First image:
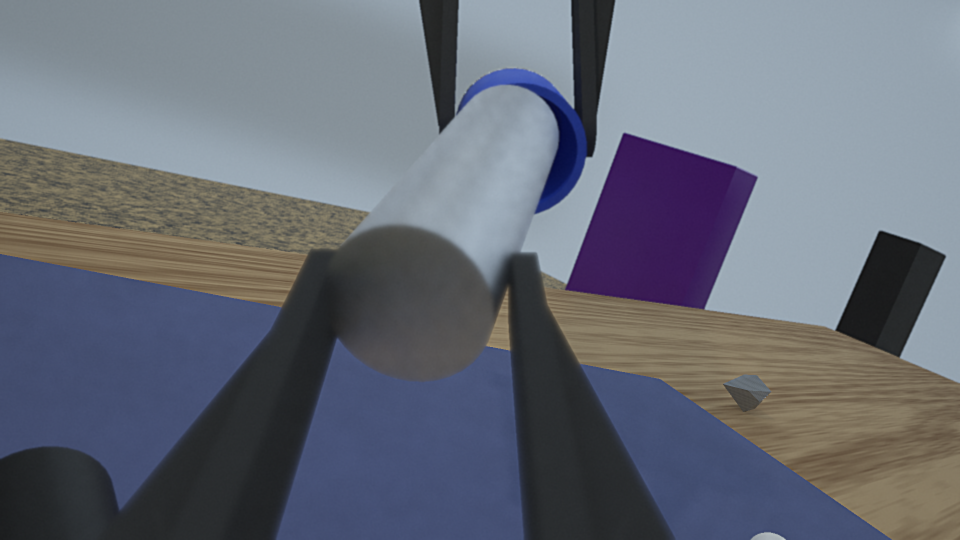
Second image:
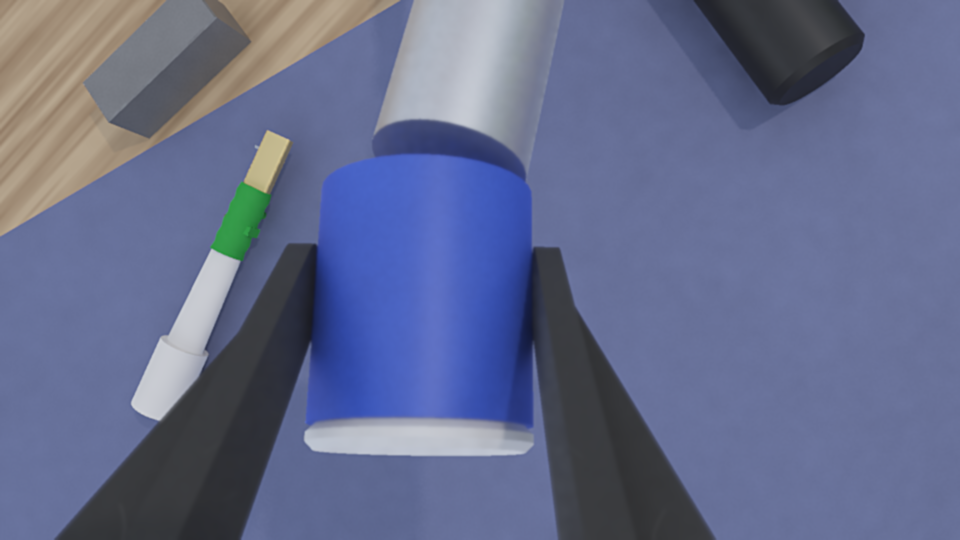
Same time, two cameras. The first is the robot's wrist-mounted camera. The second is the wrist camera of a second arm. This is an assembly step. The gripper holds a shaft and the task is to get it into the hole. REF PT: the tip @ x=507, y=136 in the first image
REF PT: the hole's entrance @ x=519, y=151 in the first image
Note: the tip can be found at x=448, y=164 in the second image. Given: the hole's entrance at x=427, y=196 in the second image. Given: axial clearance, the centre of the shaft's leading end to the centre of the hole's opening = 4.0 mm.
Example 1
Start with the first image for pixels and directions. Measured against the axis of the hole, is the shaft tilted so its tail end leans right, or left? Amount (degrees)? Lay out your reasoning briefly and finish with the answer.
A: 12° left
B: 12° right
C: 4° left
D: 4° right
Tip at x=507, y=136
50 mm back along its center line: x=466, y=204
If it were straight, that would be at x=519, y=183
The difference has a component of 51.8 px left
At about 5.16 px/mm, that's 51.8 / 5.16 = 10.0 mm
Its tail end leans asin(10.0 / 50) = 12° that way, so its tip points right
So: A

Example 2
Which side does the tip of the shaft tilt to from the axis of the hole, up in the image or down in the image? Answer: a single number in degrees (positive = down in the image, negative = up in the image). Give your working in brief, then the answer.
Tip at x=507, y=136
50 mm back along its center line: x=466, y=204
If it were straight, that would be at x=519, y=183
The difference has a component of 23.0 px down in the image
At about 5.02 px/mm, that's 23.0 / 5.02 = 4.6 mm
Its tail end leans asin(4.6 / 50) = 5° that way, so its tip points up in the image
So: -5

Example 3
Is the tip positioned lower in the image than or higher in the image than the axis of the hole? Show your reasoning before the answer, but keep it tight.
Tip at x=507, y=136, hole at x=519, y=151
Gap along the axis ≈ 4.0 mm
Pushed straight in, it lands at x=506, y=133
Its miss has a component of 18.1 px up in the image
Scale that way ≈ 3.85 px/mm
Offset = 18.1 / 3.85 = 4.7 mm
So: Higher

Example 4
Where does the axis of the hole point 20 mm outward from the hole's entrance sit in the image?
x=524, y=168

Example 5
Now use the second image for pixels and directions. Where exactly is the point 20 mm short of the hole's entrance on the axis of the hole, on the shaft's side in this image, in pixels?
x=430, y=89

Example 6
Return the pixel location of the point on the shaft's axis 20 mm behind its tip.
x=474, y=64

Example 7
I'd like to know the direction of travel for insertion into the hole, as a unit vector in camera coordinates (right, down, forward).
[-0.01, 0.96, -0.26]

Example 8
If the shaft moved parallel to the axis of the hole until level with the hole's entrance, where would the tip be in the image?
x=448, y=187

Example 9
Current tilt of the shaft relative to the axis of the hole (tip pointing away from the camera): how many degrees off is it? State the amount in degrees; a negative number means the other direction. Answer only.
-5

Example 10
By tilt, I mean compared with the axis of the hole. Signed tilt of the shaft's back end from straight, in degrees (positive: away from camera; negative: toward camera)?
+5°
